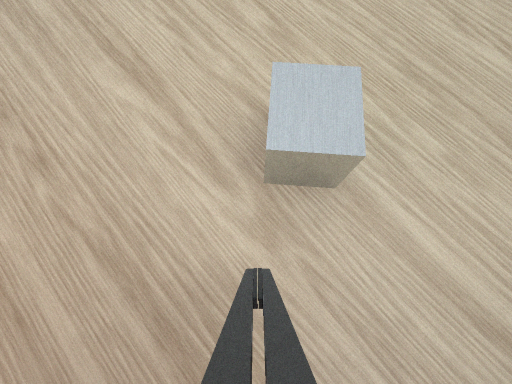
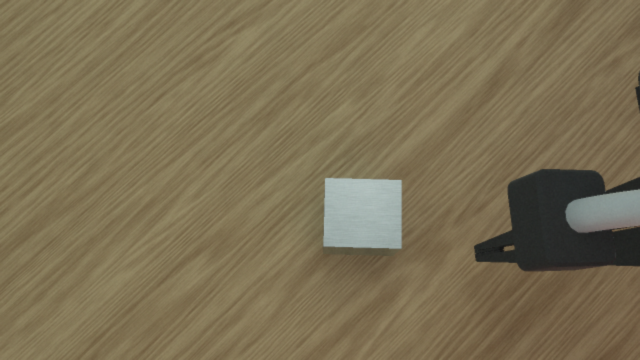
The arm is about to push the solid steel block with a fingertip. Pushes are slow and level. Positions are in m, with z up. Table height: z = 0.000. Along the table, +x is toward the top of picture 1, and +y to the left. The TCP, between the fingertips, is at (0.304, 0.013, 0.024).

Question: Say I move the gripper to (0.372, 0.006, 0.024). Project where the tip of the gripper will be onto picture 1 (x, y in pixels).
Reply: (271, 136)

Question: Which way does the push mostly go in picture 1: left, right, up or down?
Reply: up

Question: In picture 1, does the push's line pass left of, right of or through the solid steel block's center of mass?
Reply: Left of it

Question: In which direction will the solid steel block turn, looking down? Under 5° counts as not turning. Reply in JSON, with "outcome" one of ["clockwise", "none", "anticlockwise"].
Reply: {"outcome": "clockwise"}
